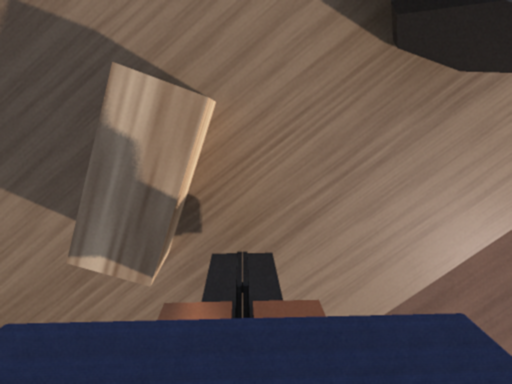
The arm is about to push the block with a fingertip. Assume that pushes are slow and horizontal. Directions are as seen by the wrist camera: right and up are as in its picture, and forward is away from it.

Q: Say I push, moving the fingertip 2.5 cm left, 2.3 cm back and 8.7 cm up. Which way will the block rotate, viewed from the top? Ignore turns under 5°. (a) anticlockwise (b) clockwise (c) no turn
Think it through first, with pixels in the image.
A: The push goes from (242, 269) to (170, 40).
In the image, it goes mostly up.
The center of mass is at (146, 176).
The push's line passes right of the center of mass.
Pushing up, right of the center of mass, turns it counterclockwise.
Answer: a

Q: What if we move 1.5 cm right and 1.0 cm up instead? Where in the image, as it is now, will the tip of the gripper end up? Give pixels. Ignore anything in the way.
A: (277, 245)

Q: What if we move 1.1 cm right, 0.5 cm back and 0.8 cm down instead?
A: (267, 292)

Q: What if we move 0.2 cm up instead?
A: (242, 265)

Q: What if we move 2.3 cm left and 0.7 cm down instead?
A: (188, 286)

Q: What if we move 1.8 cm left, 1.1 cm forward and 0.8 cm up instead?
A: (204, 247)
